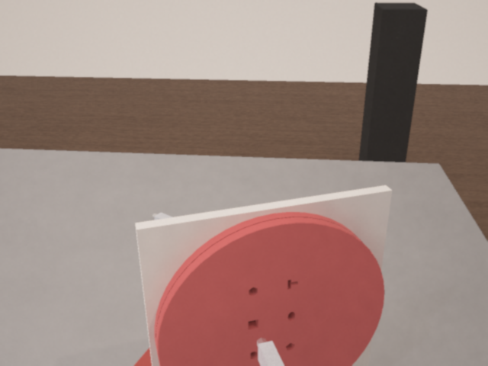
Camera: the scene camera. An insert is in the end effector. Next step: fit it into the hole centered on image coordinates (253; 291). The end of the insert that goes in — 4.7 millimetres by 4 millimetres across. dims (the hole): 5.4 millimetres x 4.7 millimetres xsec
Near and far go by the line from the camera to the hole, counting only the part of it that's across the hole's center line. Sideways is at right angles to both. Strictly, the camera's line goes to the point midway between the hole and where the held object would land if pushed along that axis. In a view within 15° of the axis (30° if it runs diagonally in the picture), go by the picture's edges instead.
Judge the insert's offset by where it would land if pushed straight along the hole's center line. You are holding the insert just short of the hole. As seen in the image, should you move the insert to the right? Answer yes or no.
Yes
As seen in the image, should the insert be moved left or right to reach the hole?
Right
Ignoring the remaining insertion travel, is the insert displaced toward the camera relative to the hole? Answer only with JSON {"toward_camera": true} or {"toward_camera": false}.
{"toward_camera": false}
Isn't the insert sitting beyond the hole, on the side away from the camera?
Yes
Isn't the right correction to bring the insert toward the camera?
Yes
